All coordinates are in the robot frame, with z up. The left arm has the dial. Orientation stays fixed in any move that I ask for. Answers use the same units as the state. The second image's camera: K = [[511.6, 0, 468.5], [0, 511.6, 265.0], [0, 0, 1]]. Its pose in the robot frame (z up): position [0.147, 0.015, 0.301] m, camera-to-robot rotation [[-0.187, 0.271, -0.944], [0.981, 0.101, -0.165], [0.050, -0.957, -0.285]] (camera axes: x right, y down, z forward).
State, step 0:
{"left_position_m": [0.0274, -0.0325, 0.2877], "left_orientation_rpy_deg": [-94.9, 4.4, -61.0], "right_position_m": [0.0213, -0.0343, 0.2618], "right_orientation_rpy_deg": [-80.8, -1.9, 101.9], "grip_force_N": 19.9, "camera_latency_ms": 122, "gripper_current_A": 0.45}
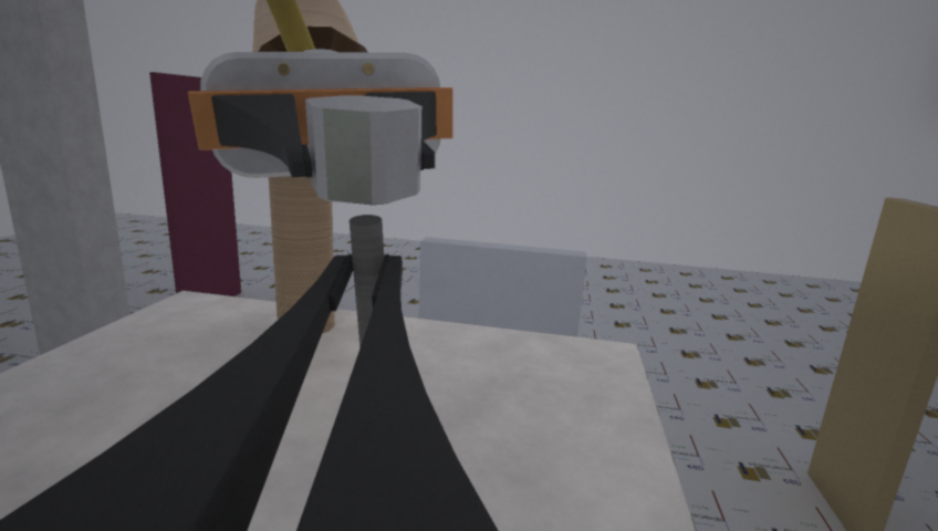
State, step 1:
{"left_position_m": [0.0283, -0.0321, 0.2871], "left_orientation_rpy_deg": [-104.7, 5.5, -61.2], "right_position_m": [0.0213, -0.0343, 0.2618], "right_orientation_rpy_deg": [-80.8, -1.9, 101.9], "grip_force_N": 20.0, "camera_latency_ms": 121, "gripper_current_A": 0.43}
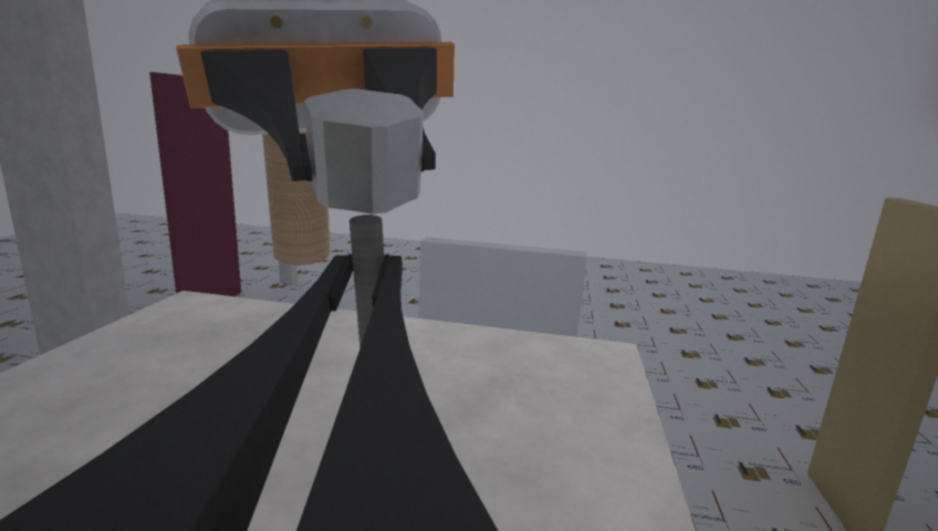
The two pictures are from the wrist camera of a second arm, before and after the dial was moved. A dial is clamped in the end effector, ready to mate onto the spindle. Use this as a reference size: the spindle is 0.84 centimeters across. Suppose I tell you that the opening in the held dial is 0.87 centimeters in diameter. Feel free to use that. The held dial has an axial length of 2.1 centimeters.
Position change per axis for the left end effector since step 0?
[0.0009, 0.0004, -0.0006]

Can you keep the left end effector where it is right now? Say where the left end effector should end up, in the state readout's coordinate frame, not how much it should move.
[0.0283, -0.0321, 0.2871]
